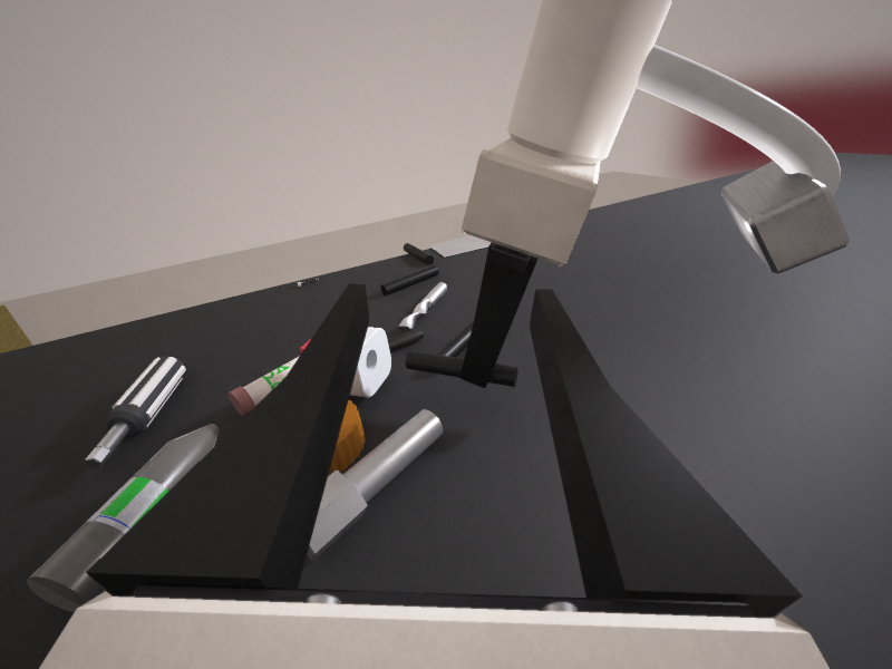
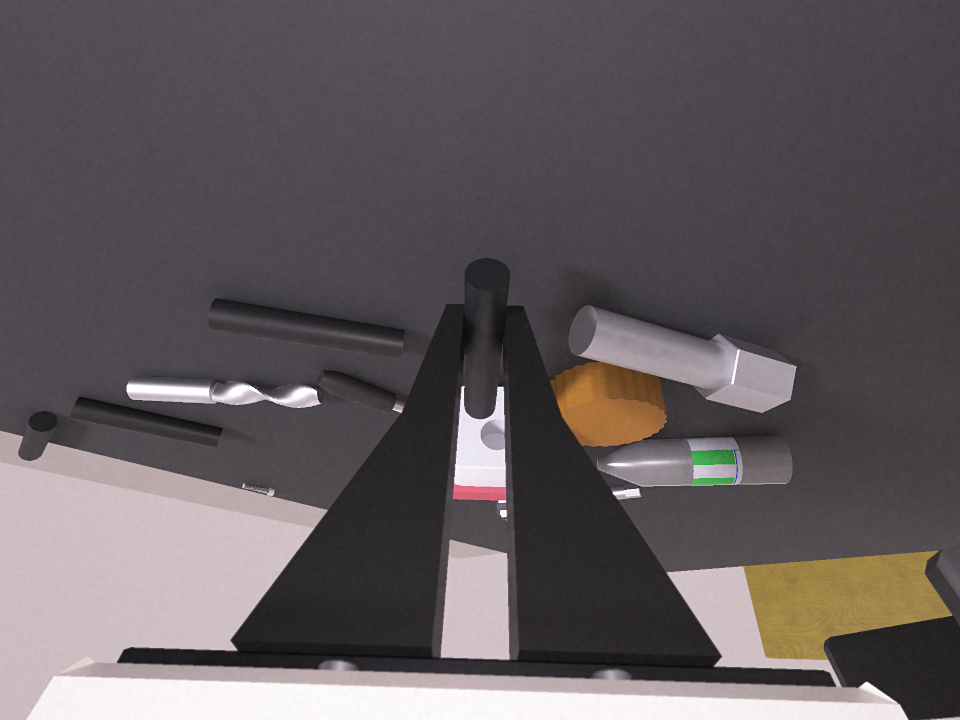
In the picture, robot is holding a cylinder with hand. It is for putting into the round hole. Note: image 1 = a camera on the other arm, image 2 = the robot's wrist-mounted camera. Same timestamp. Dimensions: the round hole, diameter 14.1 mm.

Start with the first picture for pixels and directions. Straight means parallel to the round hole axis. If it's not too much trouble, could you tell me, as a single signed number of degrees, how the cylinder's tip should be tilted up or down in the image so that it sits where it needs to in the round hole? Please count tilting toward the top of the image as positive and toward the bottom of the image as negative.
-3.4°
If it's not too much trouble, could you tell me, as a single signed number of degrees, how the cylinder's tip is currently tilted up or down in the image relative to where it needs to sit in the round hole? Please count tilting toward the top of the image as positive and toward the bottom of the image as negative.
+3.4°
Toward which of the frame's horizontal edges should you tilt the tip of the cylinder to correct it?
Toward the bottom edge
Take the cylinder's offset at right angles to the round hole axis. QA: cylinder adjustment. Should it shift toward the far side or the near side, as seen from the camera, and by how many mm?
Near side, 7 mm
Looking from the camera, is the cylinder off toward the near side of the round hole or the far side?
Far side
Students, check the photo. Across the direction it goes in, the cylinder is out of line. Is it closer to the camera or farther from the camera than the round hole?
Farther
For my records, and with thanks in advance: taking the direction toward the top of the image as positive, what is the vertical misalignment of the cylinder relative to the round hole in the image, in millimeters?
+3 mm
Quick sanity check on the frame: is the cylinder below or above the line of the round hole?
Above
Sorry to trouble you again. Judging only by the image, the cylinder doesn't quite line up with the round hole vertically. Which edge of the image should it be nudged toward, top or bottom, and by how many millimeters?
Bottom, 3 mm
